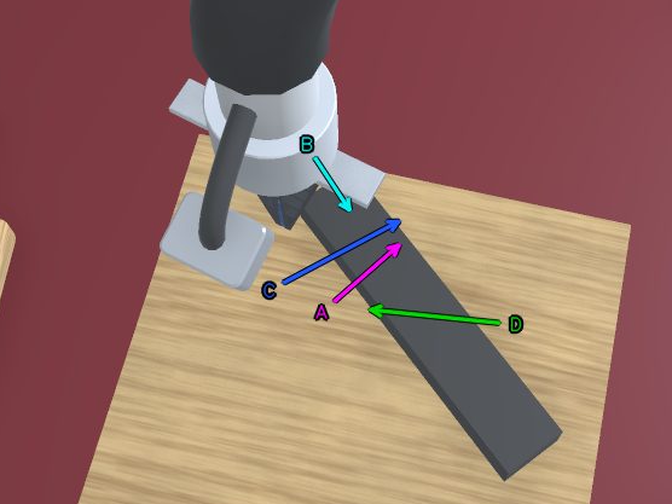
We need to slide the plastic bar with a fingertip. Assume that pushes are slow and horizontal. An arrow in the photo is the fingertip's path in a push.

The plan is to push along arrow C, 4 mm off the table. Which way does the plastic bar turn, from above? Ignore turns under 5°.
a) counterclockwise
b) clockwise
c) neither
b
